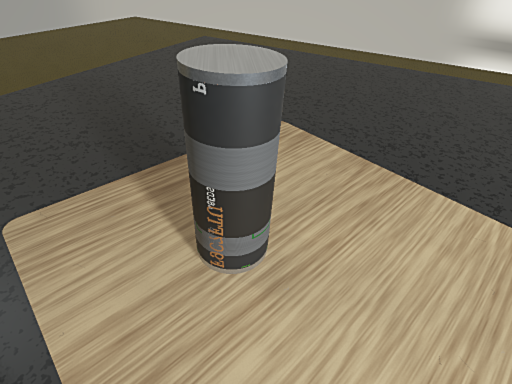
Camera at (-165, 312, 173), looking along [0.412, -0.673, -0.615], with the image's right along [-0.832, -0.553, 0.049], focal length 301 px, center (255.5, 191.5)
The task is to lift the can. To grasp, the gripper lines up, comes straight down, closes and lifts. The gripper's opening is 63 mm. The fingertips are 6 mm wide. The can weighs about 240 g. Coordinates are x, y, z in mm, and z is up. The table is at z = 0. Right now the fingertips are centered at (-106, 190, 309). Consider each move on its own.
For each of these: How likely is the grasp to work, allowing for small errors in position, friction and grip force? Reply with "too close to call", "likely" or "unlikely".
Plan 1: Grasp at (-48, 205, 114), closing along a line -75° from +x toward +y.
unlikely
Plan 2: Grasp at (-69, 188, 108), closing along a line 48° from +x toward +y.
likely
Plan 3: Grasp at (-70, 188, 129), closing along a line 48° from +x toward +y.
likely
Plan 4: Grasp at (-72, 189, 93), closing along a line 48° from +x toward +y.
likely
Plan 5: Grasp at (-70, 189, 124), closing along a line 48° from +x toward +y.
likely
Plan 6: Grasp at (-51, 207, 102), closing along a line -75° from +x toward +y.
unlikely
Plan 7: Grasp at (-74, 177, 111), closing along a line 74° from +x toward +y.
unlikely
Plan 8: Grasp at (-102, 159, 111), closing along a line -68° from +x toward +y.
unlikely
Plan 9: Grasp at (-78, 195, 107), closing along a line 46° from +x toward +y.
likely
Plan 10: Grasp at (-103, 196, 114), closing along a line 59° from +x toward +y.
unlikely
